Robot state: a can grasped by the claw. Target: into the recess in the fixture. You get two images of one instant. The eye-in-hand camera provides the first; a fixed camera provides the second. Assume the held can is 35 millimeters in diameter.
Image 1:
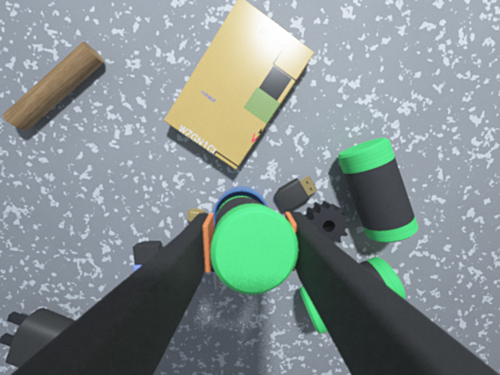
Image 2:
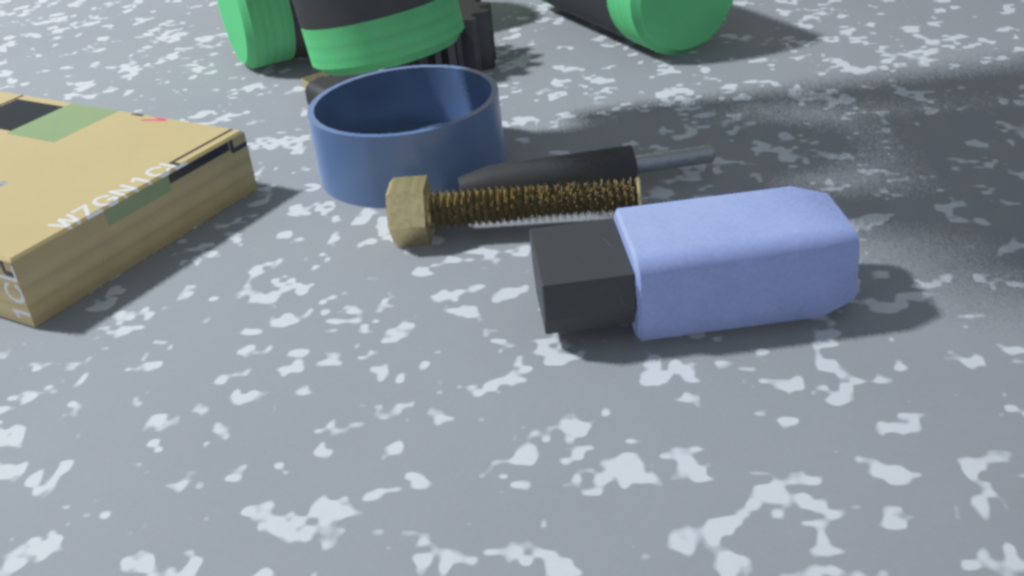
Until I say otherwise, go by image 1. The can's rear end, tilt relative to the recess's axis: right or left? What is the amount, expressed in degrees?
right, 6°
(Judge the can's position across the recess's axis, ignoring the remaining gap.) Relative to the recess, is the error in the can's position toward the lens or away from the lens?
Toward the lens
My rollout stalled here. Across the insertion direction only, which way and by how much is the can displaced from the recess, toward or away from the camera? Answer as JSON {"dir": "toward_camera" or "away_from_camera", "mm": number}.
{"dir": "toward_camera", "mm": 1.1}
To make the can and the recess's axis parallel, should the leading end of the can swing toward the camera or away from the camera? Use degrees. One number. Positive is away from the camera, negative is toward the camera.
-8
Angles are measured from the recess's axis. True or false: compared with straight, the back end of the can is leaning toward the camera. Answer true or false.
true
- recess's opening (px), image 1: (241, 217)
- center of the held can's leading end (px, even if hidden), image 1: (240, 220)
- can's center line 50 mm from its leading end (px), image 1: (249, 238)
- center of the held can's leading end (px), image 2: (390, 53)
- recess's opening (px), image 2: (402, 98)
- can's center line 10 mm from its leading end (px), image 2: (378, 9)
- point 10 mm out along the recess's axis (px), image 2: (396, 56)
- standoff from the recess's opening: 10.8 mm
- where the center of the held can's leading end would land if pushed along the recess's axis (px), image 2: (397, 98)
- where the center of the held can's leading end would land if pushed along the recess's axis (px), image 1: (241, 216)
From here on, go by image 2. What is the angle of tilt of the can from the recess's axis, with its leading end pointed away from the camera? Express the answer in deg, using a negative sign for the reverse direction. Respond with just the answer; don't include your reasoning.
-8
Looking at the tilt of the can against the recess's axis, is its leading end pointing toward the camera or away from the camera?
toward
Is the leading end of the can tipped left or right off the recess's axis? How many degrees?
right, 6°
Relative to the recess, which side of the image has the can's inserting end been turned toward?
Right
